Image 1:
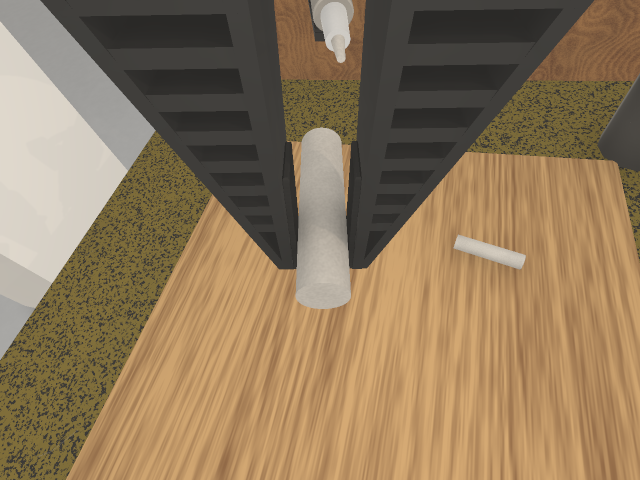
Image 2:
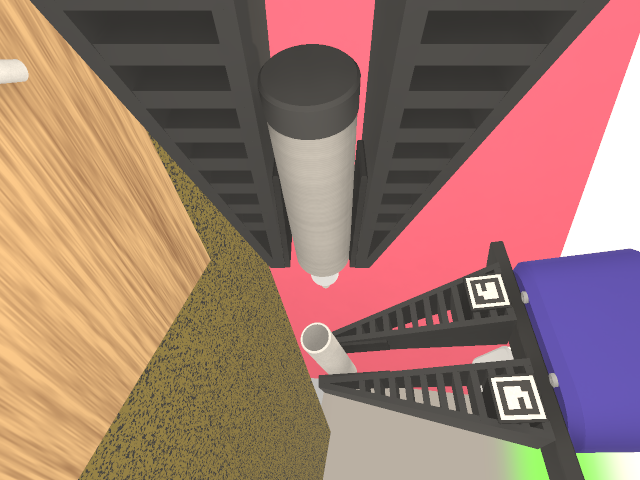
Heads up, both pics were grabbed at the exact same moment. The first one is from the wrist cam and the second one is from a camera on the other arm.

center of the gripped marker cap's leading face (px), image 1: [321, 143]
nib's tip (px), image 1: [341, 59]
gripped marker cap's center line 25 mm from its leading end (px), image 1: [322, 200]
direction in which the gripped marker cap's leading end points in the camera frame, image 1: [-0.01, -0.80, 0.60]
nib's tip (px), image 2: [325, 284]
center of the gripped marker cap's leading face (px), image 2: [315, 337]
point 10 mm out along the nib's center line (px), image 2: [326, 294]
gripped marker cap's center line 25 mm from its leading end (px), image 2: [330, 355]
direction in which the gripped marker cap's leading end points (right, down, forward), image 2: [-0.27, -0.56, -0.79]
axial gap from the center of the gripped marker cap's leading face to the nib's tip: 31 mm
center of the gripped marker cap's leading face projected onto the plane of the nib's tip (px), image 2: [310, 312]
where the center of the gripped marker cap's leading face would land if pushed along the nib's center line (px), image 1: [312, 73]
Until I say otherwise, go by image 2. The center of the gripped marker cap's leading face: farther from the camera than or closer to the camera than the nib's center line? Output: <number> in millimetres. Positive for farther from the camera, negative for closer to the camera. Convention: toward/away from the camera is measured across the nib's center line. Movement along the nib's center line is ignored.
-9
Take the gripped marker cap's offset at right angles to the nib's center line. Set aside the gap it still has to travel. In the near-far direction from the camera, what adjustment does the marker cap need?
Move it farther from the camera.
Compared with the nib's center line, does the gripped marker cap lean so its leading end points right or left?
left
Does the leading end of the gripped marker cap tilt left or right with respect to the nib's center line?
left
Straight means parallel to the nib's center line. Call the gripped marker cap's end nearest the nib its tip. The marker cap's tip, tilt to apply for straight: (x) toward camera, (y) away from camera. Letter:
x
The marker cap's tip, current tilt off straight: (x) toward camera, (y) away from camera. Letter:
y
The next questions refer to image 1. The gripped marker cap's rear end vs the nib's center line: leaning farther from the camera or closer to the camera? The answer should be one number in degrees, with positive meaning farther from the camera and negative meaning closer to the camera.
-14
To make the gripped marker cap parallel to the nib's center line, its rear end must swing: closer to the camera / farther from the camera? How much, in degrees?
14° farther
